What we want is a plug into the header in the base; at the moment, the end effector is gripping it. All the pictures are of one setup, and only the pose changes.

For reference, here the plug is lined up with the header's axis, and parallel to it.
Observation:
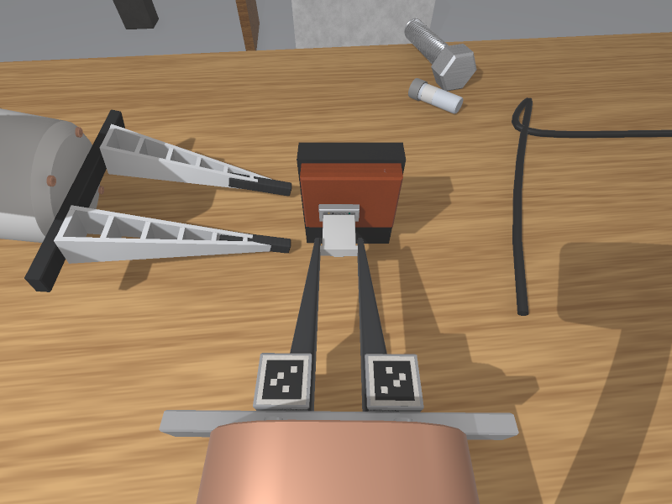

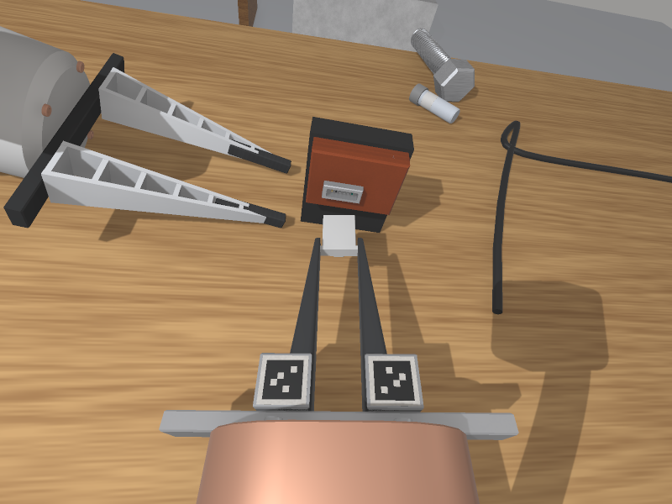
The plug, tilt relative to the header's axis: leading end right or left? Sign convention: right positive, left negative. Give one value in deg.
-3
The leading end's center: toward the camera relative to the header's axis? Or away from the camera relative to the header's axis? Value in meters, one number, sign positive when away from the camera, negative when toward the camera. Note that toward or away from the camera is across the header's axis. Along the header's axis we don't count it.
0.004
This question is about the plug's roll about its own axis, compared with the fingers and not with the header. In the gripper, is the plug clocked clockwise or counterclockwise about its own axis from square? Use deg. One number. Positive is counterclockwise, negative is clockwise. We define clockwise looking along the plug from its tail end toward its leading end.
0
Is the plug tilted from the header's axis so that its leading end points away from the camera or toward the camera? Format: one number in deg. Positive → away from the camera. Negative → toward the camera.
0
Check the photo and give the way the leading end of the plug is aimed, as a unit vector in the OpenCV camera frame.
[0.01, -0.81, 0.59]

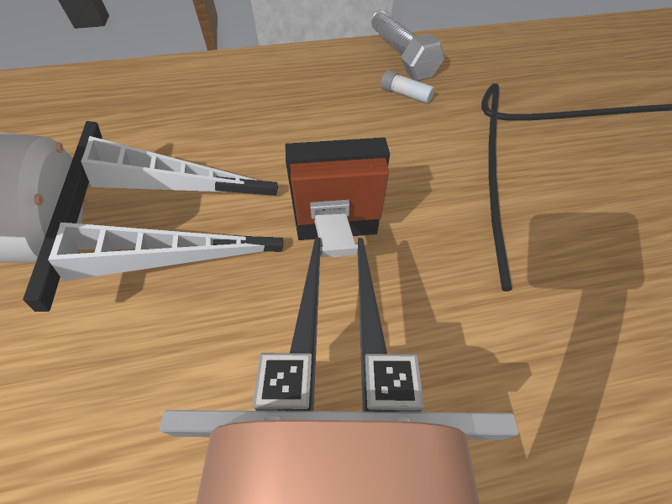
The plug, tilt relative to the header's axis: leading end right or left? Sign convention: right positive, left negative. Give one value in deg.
-7
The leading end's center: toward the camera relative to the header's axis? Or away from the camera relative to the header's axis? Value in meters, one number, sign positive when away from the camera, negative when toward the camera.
-0.005
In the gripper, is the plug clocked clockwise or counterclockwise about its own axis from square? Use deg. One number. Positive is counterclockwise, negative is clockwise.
-11
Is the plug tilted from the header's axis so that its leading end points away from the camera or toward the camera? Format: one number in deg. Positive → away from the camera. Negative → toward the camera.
-2
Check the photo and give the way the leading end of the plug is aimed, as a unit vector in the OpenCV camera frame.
[-0.22, -0.82, 0.53]

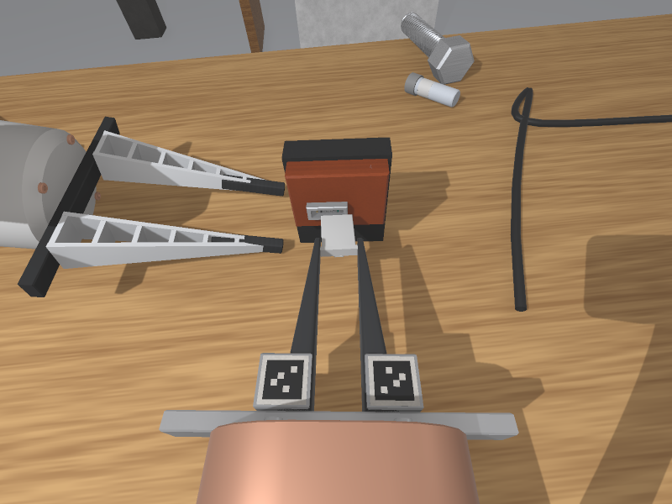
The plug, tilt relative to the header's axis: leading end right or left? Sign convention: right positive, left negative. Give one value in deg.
-4
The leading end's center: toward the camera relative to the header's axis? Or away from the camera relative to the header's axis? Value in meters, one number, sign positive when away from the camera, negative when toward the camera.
0.002
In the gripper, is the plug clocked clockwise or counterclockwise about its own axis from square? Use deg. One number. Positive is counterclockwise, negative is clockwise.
0
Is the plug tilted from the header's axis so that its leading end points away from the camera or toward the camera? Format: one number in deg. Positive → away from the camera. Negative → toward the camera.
0
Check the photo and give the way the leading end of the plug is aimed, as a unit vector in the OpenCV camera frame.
[-0.06, -0.81, 0.59]

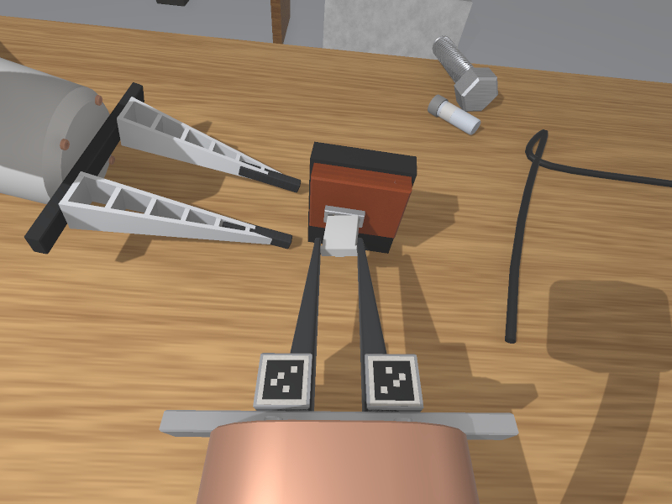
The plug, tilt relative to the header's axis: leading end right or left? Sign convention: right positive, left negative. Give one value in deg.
0
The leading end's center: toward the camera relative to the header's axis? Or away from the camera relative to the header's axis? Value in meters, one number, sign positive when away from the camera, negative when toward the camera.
-0.002
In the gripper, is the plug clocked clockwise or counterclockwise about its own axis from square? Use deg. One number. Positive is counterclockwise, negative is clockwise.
9
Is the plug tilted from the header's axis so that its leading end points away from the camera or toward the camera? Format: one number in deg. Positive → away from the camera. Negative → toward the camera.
0
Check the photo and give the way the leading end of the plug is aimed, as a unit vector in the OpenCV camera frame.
[0.12, -0.80, 0.59]

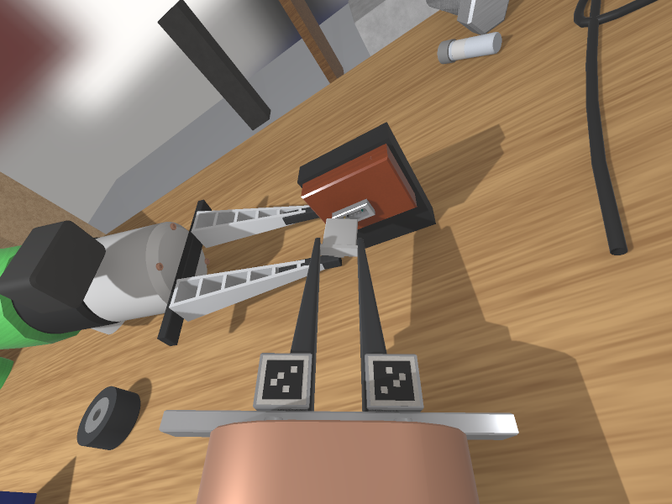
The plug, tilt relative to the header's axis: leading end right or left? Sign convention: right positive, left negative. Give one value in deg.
3
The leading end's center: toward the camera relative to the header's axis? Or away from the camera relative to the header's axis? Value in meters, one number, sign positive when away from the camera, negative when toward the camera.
0.001
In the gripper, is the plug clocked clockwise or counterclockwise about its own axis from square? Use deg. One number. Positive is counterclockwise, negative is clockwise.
2
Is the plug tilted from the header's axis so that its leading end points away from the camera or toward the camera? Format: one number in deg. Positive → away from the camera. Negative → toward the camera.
7
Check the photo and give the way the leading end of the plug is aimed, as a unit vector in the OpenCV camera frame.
[0.09, -0.70, 0.71]

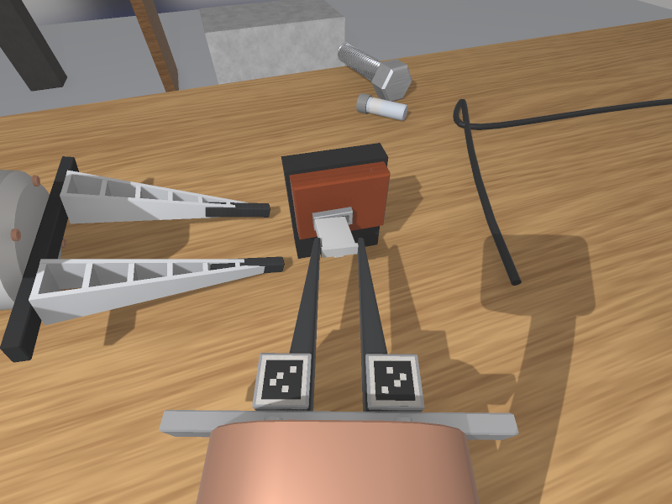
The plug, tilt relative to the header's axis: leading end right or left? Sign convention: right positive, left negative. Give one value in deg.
-1
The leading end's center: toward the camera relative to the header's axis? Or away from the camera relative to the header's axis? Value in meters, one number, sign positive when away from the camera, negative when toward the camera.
-0.001
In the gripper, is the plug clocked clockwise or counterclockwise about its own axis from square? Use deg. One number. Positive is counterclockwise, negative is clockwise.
-6
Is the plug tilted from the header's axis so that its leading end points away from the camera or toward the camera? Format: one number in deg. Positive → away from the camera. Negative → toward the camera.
1
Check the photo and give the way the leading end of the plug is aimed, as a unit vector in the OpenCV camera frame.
[-0.23, -0.73, 0.65]

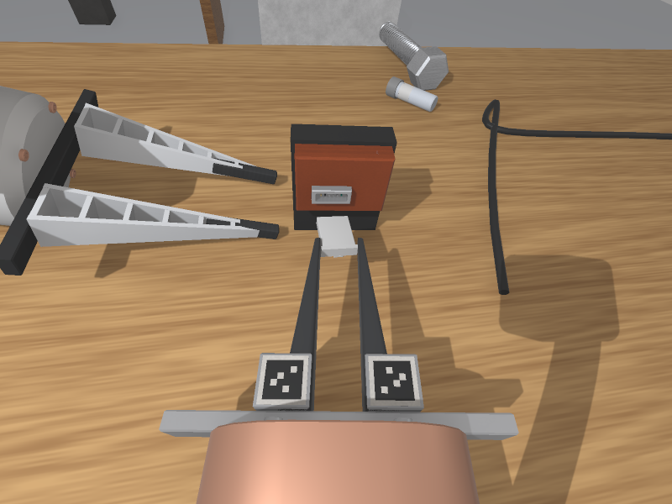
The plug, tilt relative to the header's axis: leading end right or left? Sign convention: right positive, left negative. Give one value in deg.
-6
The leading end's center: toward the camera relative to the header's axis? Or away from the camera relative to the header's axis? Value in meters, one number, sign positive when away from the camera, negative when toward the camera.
0.005
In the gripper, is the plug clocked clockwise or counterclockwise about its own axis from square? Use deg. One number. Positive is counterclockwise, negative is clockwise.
-7
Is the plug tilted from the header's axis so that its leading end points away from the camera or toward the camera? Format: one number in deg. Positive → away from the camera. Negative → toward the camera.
2
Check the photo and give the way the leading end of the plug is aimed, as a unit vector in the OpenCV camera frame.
[-0.17, -0.76, 0.62]
